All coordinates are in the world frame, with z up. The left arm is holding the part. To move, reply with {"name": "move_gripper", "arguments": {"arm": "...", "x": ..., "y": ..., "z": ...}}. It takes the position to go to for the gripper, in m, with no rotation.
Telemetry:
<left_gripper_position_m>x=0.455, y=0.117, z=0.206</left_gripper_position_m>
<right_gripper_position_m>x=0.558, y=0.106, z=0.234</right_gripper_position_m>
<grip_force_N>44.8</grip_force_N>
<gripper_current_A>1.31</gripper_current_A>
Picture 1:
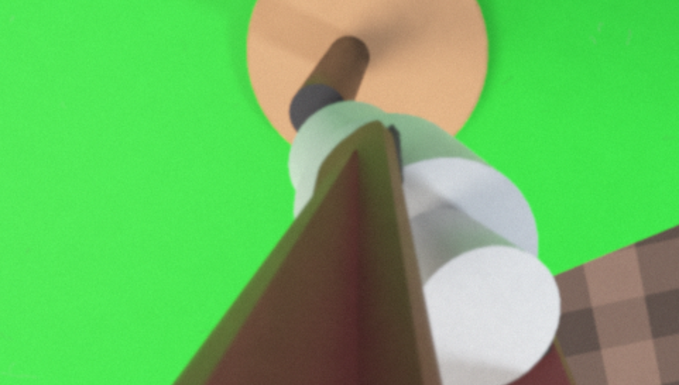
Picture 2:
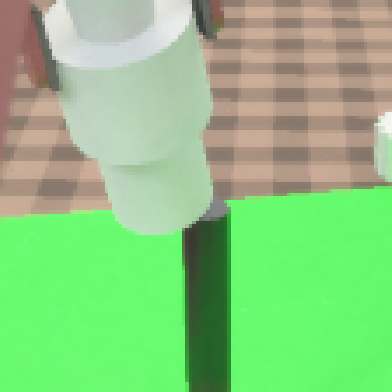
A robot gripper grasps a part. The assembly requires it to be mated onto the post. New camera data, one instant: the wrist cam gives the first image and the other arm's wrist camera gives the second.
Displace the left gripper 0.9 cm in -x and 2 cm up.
{"name": "move_gripper", "arguments": {"arm": "left", "x": 0.446, "y": 0.117, "z": 0.226}}
